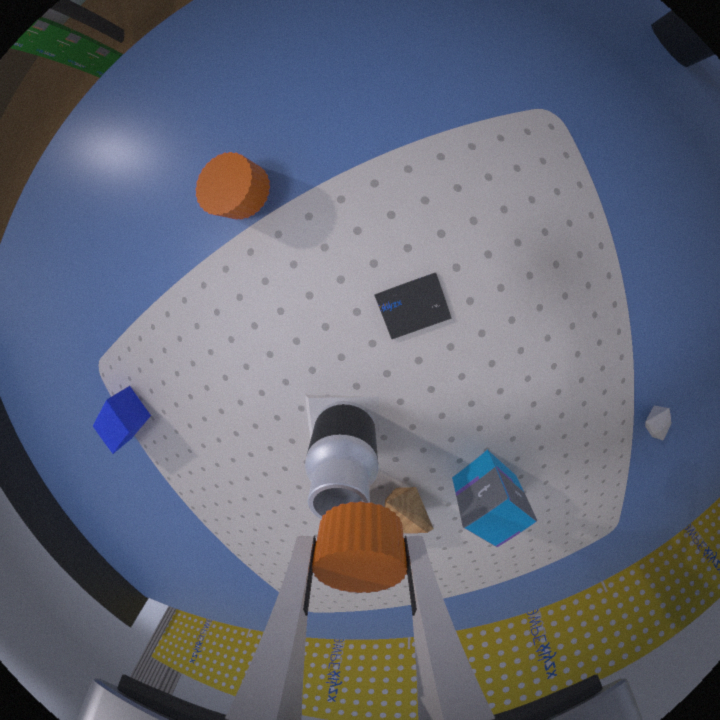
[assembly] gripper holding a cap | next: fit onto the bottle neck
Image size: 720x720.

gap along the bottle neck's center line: 8.5 mm
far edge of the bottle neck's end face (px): (338,523)
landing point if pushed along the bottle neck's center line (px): (360,513)
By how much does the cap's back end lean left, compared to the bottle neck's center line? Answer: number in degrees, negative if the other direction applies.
2
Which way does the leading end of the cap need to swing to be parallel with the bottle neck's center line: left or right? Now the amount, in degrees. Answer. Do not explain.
left, 2 degrees
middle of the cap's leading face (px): (360,528)
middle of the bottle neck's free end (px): (338,505)
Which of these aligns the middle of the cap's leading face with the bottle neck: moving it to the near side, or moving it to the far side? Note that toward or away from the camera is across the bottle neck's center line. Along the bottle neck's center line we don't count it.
near side
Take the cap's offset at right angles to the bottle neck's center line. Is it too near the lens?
No
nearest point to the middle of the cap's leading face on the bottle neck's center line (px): (337,521)
